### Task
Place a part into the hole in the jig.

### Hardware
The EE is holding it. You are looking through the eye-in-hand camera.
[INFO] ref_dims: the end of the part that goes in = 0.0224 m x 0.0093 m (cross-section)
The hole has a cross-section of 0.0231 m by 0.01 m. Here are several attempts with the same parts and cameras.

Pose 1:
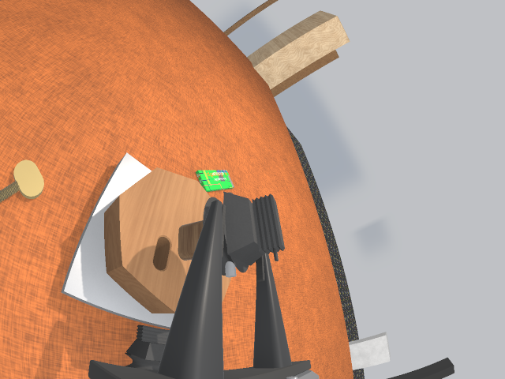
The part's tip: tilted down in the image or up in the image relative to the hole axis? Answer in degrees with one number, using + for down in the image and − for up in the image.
-11

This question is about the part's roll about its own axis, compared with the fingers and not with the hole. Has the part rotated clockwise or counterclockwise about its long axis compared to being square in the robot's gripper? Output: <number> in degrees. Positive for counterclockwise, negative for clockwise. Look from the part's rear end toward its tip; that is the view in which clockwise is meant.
12

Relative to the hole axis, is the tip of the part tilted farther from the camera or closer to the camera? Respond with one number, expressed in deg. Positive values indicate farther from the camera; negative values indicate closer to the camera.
-14

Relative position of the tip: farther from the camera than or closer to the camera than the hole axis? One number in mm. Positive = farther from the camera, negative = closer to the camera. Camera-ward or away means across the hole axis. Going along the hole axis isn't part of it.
7.0

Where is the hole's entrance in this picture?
(162, 252)

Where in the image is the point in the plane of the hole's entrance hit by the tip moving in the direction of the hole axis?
(170, 248)

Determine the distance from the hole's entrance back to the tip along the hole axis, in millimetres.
13.8

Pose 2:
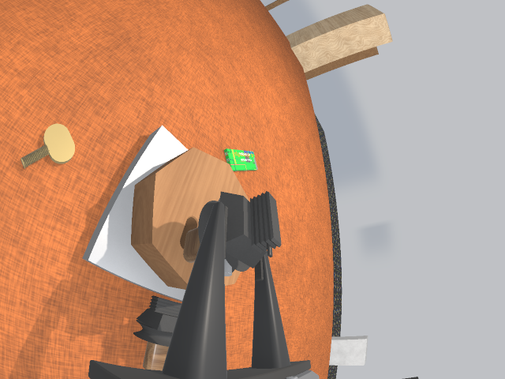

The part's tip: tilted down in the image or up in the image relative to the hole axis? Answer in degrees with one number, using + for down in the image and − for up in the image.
10

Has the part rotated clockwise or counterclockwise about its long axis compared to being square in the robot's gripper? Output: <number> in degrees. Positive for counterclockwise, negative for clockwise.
0

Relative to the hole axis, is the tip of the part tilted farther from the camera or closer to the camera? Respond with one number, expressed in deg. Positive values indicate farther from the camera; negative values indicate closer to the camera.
-7

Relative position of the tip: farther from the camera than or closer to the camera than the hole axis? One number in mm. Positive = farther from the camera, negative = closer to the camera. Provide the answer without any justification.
-4.3

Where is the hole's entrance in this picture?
(189, 233)

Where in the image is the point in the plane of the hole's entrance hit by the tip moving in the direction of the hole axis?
(186, 246)

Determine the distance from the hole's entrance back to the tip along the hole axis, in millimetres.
3.5

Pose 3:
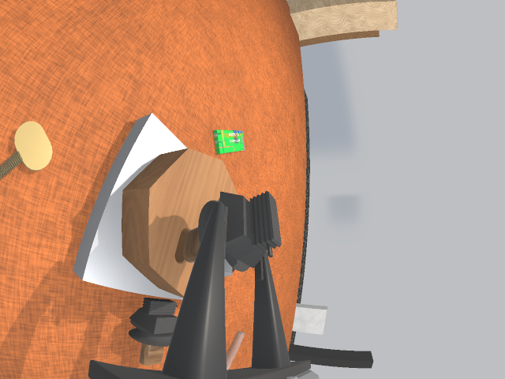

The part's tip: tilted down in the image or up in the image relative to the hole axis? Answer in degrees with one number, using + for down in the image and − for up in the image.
20

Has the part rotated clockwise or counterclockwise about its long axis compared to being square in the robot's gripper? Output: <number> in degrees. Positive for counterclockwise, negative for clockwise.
1

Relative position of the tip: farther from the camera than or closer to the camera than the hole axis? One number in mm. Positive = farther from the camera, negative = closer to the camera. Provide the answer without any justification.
-0.1

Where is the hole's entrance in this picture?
(183, 245)

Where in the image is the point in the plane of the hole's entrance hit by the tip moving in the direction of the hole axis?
(183, 245)

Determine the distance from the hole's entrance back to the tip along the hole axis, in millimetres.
5.2

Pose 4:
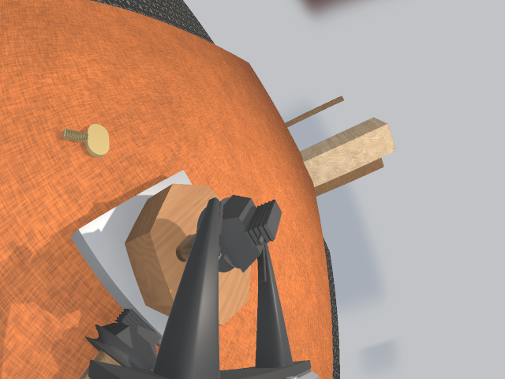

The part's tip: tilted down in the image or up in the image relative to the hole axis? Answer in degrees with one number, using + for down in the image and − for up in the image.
0

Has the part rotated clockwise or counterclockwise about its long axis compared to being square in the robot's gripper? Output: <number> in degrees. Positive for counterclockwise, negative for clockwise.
-30

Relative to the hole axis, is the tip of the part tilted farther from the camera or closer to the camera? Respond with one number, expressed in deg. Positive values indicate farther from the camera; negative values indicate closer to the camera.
0

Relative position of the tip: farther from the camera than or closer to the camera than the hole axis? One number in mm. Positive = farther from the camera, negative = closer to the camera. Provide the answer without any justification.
-0.2

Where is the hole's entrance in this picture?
(187, 247)

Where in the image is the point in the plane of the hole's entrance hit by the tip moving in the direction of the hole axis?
(187, 247)

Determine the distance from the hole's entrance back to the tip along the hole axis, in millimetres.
2.4

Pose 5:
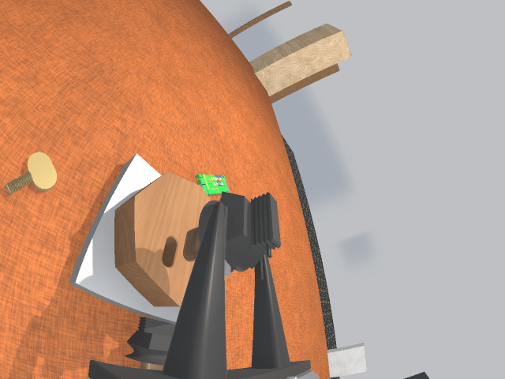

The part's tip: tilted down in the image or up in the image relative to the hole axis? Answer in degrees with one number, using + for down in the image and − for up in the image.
0

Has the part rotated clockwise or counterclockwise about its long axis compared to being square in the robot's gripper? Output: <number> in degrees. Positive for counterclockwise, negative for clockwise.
-1

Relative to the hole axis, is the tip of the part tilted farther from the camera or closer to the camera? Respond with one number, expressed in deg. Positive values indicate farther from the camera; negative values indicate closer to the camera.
0

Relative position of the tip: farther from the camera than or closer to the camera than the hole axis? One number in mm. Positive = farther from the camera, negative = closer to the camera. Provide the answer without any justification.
0.0

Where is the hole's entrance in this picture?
(170, 251)

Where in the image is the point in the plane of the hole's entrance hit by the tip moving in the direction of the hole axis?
(170, 251)

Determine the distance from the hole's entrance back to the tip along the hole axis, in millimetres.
19.4

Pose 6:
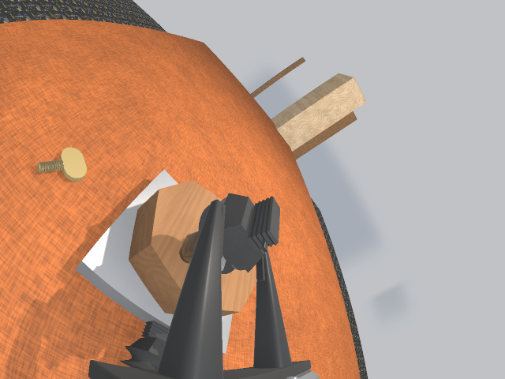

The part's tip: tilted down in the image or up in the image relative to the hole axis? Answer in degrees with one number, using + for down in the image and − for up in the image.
-8

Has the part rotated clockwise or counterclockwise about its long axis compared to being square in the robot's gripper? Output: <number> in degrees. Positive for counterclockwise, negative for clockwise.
-19

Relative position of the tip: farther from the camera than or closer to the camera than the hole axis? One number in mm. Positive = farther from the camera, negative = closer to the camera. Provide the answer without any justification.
-2.4

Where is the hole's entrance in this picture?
(189, 247)

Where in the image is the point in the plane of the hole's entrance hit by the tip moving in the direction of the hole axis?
(187, 249)

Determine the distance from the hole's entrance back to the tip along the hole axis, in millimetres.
3.4

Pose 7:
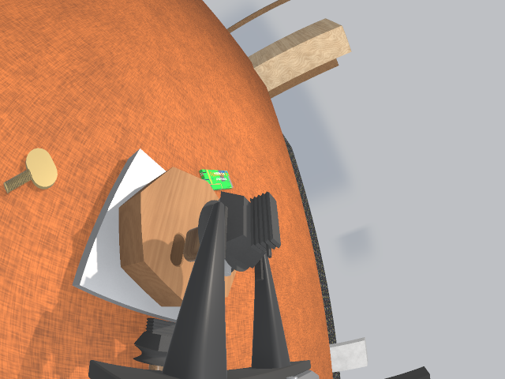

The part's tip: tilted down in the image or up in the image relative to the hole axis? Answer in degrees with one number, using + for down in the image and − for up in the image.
0

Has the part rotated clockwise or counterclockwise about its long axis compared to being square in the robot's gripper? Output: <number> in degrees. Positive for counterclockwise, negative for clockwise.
0

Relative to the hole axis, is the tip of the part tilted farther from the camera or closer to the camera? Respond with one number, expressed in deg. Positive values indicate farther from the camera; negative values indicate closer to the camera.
0

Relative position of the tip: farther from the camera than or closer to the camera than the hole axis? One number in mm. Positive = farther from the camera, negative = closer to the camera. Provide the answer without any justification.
0.1

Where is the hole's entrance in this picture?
(178, 249)

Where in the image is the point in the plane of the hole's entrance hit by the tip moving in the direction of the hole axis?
(178, 249)

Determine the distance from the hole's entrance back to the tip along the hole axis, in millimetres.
10.8
